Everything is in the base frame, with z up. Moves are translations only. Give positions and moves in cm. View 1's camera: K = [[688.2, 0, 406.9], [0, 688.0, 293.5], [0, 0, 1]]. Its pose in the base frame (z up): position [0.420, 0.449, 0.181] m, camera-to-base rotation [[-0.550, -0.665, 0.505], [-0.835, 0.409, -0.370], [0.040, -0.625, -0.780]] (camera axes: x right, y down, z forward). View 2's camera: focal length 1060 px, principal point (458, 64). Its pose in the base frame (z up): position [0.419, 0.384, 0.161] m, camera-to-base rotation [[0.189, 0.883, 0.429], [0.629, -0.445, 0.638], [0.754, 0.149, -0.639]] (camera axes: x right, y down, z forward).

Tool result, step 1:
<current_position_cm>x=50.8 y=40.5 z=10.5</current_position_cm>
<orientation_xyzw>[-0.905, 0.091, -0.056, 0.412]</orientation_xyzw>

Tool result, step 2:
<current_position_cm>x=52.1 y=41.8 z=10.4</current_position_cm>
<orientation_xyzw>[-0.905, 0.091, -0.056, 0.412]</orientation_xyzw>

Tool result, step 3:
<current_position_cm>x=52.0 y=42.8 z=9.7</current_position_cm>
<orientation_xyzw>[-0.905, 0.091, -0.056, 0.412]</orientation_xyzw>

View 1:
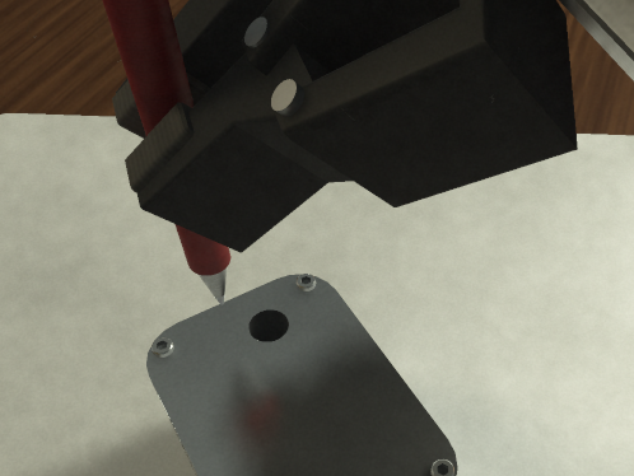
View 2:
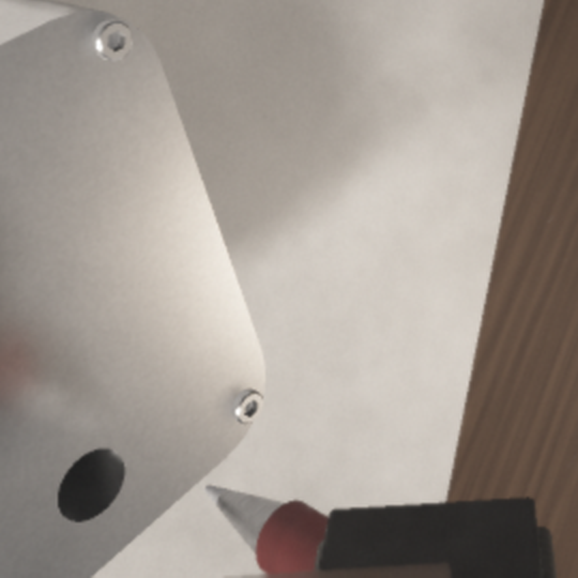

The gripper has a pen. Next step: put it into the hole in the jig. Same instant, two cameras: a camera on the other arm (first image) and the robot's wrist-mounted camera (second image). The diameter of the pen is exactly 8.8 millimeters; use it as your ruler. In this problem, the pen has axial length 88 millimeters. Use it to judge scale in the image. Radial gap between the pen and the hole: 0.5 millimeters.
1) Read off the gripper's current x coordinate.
52.0
